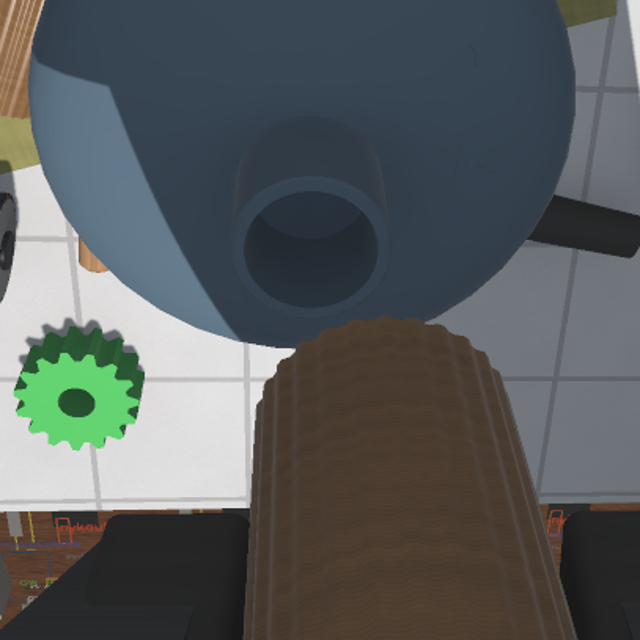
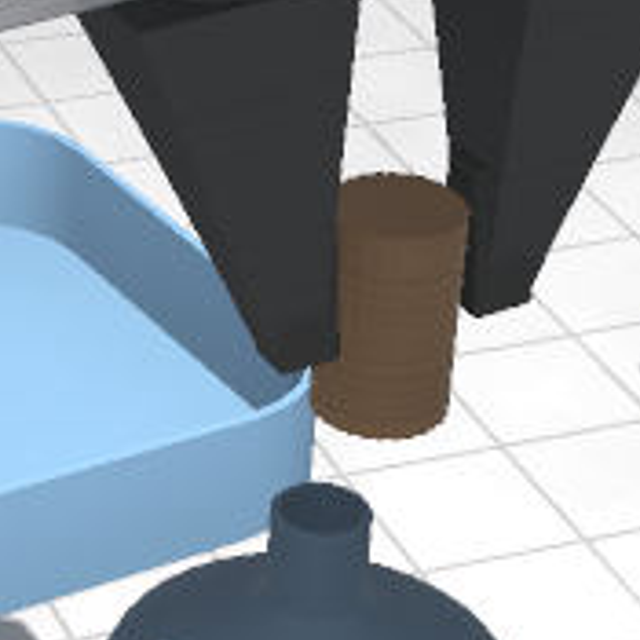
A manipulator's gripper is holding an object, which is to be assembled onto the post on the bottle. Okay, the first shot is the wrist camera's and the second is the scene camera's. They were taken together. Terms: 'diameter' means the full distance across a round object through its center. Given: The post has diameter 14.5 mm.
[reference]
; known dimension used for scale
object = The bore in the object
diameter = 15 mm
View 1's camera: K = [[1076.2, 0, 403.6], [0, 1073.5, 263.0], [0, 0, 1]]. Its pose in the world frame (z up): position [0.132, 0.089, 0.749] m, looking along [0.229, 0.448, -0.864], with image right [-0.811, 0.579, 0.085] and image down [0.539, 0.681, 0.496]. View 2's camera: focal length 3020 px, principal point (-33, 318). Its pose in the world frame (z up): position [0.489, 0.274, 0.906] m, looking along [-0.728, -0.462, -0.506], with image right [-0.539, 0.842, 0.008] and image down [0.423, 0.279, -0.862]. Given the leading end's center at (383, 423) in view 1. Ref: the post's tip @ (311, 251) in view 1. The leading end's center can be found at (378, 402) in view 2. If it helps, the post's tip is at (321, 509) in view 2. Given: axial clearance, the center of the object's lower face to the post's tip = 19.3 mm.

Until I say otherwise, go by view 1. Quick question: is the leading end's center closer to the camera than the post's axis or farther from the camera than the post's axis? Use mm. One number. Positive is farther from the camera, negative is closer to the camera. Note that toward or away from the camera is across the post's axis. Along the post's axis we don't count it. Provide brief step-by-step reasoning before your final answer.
View 1: leading end at (383, 423), post at (311, 251)
View 2: leading end at (378, 402), post at (321, 509)
Let g be the gap along the axis, d the offset away from view 1's camera, and s the offset to the right in view 1
s ≈ 4.9 mm
In view 1 it looks 13.2 mm out along the axis: 0.49 g + 0.87 d - 0.05 s = 13.2
In view 2 it looks 15.3 mm out along the axis: 0.83 g - 0.47 d + 0.29 s = 15.3
Solving: g = 19.3 mm, d = 4.6 mm
=> 4.6
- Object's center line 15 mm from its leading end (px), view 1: (399, 569)
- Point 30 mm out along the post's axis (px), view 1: (316, 475)
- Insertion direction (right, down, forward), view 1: [-0.09, -0.50, 0.86]
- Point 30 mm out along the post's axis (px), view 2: (336, 327)
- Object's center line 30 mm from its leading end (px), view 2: (395, 211)
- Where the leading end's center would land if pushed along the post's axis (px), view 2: (367, 518)
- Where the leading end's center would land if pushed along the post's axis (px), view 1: (368, 291)
